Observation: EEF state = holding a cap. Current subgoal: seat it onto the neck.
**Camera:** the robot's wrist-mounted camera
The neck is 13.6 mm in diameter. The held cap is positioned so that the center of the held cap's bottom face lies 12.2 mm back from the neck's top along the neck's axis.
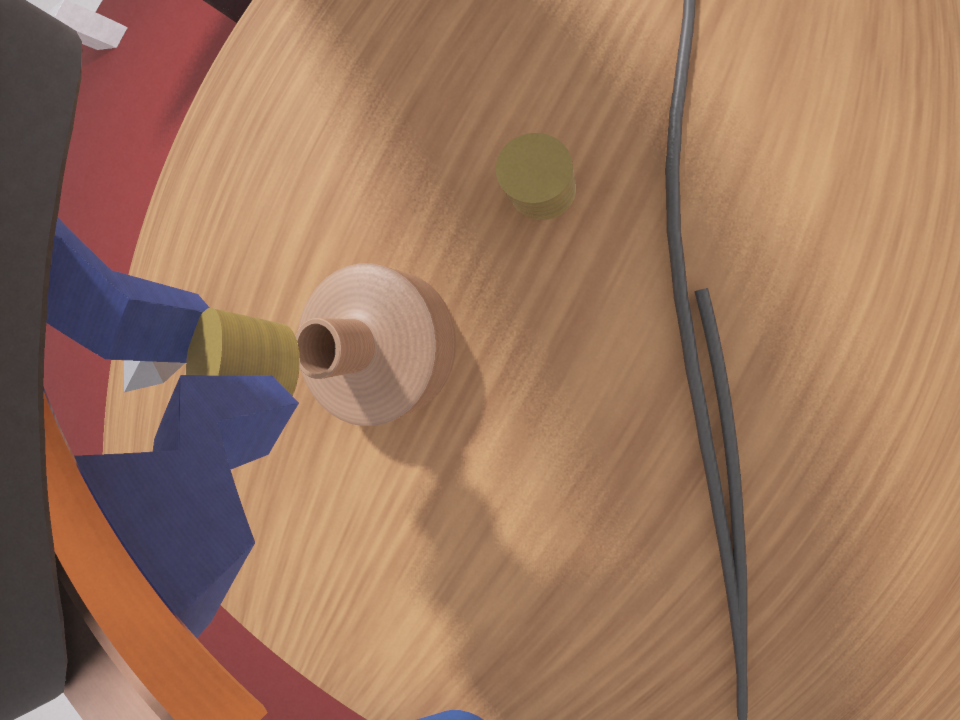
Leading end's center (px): (275, 369)
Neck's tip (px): (315, 348)
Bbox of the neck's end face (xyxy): [292, 318, 340, 379]
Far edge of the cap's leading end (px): (254, 373)
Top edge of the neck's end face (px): (312, 318)
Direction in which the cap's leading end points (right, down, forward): [0.53, 0.12, 0.84]
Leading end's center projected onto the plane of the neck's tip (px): (311, 364)
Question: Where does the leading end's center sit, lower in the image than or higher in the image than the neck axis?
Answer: Lower
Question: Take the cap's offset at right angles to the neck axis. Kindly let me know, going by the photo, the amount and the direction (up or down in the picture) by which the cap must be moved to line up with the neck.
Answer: Up, 3.4 mm
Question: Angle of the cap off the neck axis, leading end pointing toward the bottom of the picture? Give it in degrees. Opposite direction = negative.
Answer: 12.5
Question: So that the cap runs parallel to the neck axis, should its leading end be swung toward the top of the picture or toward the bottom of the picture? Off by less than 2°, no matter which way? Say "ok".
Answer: Up
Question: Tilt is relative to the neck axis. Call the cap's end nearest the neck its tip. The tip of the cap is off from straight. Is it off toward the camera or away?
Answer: toward
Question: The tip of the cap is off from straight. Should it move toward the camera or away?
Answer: away
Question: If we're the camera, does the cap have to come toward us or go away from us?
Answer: toward us
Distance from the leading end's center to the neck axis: 3.7 mm
